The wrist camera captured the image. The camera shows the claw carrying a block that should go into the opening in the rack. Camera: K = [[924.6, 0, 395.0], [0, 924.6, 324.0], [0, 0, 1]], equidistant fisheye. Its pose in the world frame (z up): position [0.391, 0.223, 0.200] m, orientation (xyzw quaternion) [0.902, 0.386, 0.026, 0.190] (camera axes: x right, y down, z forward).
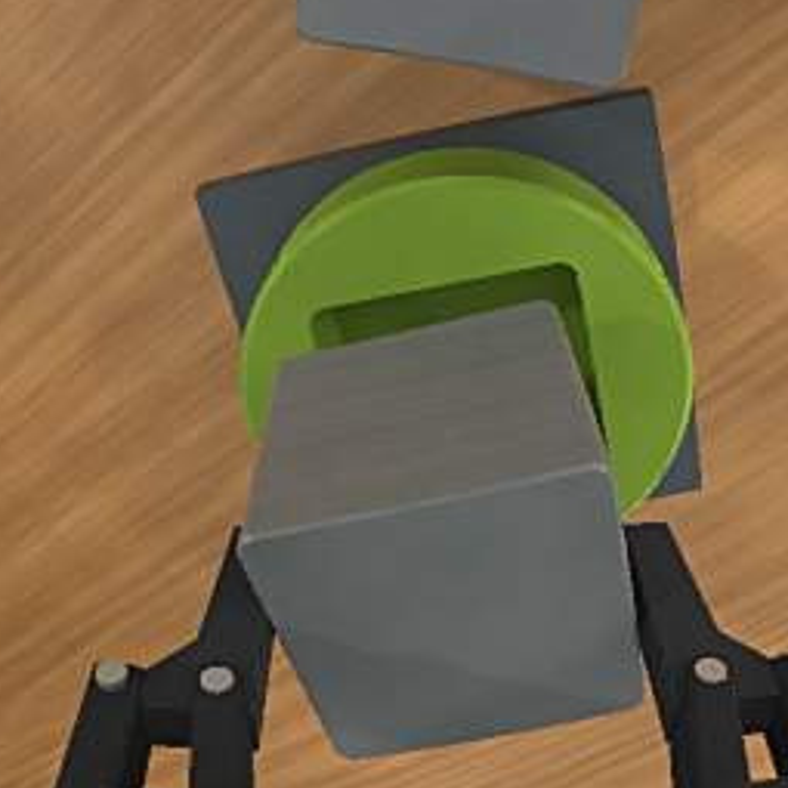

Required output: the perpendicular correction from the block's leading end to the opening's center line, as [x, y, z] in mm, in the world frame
[1.7, 4.2, 0.1]
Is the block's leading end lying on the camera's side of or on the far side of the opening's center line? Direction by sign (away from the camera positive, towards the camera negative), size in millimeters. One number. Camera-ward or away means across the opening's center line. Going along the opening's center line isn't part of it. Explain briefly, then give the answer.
Leading end at (444, 446), opening at (467, 404)
Gap along the axis ≈ 13.4 mm
Pushed straight in, it lands at (446, 411)
Its miss has a component of 7.6 px away from the camera
Scale that way ≈ 4.11 px/mm
Offset = 7.6 / 4.11 = 1.8 mm
Answer: 1.8
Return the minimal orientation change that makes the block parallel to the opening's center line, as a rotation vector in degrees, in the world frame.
[2, -4, 0]
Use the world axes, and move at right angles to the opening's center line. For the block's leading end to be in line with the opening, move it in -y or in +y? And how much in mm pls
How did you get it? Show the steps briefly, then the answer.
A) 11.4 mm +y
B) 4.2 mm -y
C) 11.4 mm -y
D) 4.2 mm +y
Move right ≈ 4.2 mm, along [0.71, 0.70, -0.02]
Move away from the camera ≈ -1.8 mm, along [0.70, -0.71, -0.07]
y: 4.2 × 0.7 + -1.8 × -0.71 = 4.2 mm
Answer: D
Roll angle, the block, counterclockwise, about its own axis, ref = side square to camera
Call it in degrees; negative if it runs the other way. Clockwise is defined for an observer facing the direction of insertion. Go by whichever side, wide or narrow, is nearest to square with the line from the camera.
9
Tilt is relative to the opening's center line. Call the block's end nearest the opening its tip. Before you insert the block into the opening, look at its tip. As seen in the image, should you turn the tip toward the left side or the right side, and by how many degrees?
The right side, 5 degrees
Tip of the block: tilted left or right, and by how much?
Left by 5°
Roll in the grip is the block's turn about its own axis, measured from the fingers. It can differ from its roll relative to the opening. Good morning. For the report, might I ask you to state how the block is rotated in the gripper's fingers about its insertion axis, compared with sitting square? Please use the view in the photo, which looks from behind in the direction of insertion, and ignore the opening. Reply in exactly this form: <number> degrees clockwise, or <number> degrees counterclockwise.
15 degrees counterclockwise
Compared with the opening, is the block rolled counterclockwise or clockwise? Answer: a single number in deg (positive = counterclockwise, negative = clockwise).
1
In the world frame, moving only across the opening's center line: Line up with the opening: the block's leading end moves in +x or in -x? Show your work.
Move right ≈ 4.2 mm, along [0.71, 0.70, -0.02]
Move away from the camera ≈ -1.8 mm, along [0.70, -0.71, -0.07]
x: 4.2 × 0.71 + -1.8 × 0.7 = 1.7 mm
Answer: +x
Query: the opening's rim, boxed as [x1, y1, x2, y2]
[304, 259, 613, 526]
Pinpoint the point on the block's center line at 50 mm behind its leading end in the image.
(458, 627)
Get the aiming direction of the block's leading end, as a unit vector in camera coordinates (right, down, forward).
[0.00, -0.45, 0.89]
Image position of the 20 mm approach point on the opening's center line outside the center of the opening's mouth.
(465, 458)
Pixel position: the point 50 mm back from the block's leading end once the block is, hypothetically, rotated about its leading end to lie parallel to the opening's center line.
(431, 622)
